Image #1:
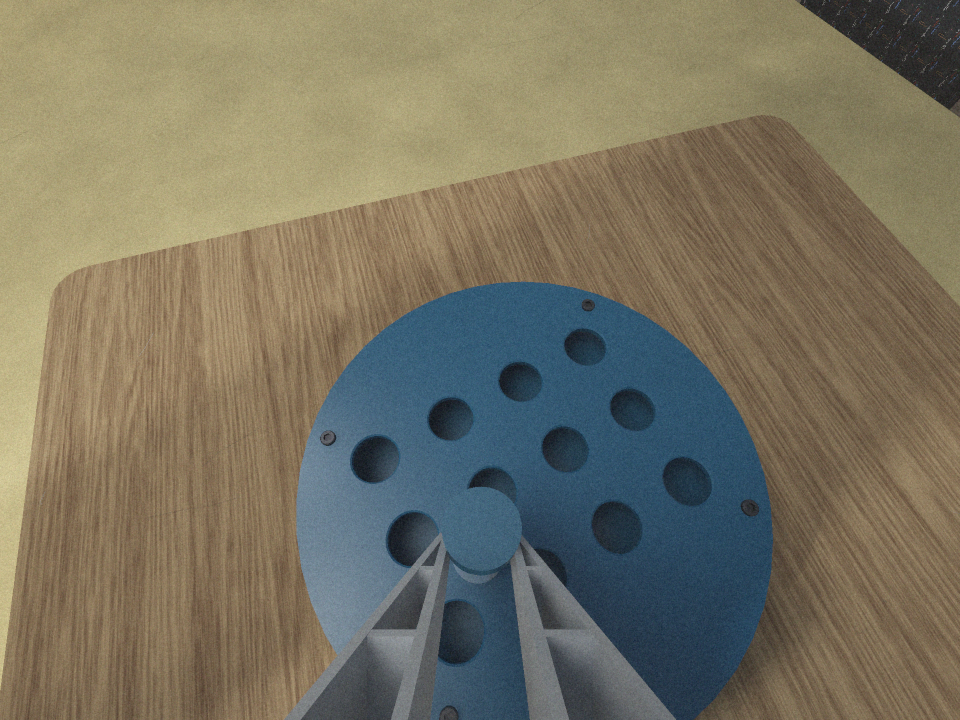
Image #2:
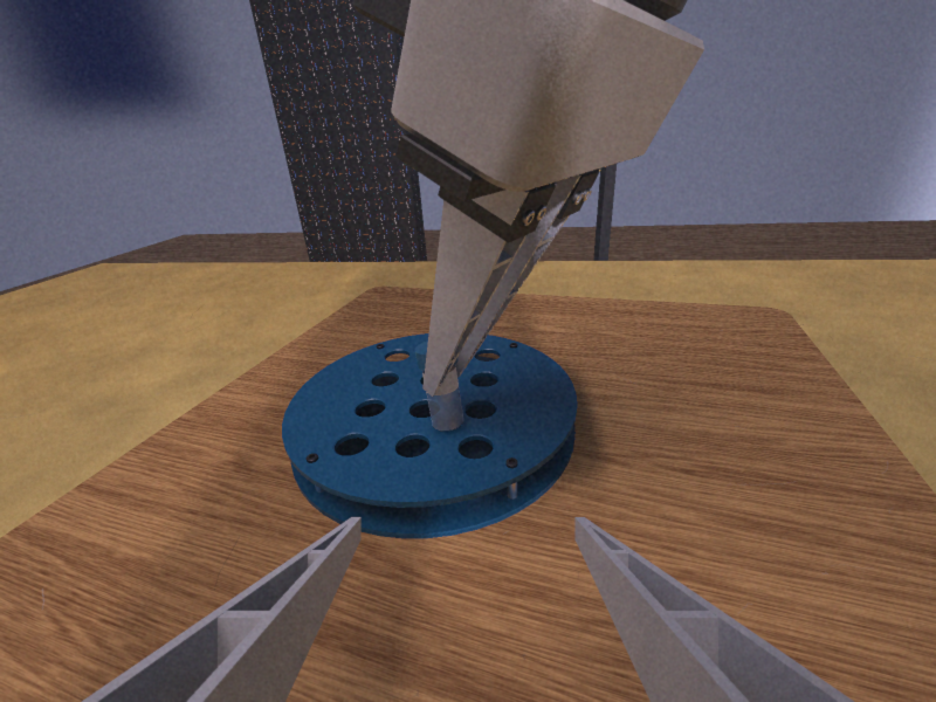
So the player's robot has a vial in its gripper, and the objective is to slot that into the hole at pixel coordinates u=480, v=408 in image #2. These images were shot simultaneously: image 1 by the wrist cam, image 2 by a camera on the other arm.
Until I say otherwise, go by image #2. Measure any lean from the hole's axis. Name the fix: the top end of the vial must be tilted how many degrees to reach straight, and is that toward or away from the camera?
5 degrees toward the camera
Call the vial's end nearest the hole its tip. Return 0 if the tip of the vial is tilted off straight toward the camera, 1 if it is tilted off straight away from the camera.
0
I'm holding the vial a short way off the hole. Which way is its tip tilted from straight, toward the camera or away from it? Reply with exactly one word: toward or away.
toward
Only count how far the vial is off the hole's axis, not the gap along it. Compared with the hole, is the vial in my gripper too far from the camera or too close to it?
It's too close to the camera.
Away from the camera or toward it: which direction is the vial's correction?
Away from the camera.
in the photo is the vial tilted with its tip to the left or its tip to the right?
right
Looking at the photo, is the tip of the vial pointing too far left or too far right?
It's pointing too far right.
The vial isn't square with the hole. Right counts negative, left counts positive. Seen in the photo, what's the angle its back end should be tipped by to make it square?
-4°
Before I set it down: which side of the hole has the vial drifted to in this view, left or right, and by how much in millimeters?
Left, 18.0 millimeters
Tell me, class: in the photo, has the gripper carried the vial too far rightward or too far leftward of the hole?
It has carried it too far leftward.
